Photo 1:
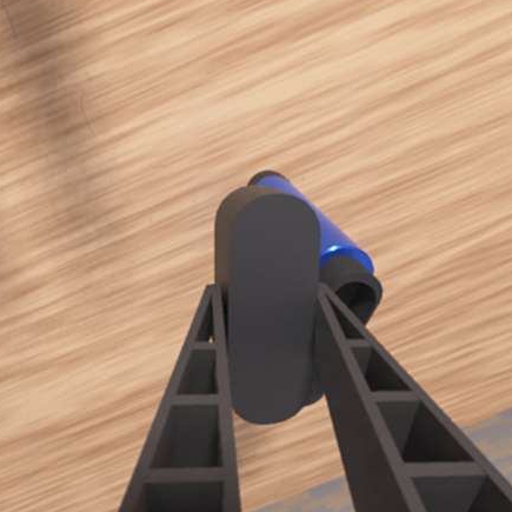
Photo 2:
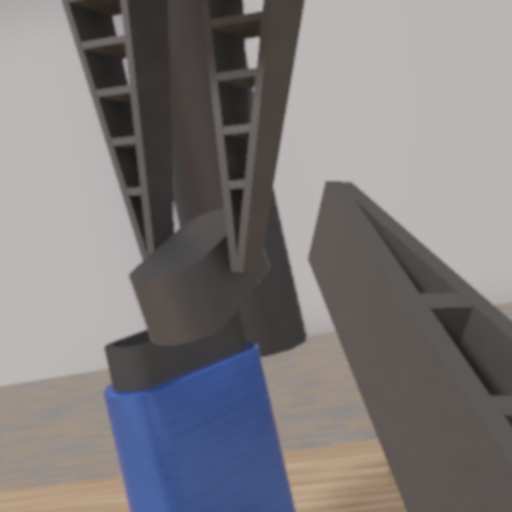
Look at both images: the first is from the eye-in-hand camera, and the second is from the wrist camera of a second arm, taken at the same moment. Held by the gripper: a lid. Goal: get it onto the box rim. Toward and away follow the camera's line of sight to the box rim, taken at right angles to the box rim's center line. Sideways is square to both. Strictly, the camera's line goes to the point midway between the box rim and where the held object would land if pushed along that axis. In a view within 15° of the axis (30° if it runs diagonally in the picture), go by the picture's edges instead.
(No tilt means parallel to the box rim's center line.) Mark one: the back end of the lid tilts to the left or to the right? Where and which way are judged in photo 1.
right
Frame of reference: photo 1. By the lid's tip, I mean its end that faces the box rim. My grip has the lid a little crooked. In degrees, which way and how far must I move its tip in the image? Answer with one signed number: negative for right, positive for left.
-6°
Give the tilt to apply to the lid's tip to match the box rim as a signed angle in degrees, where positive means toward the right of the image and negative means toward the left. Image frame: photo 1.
+6°
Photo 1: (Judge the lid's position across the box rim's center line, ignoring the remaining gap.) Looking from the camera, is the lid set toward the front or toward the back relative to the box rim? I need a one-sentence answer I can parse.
It is set toward the front.
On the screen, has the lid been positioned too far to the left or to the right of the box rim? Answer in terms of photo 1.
It has been positioned too far to the left.
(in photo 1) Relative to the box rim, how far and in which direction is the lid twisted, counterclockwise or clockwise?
It's twisted 22° counterclockwise.
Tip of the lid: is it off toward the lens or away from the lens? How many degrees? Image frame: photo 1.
Away from the lens, 7°
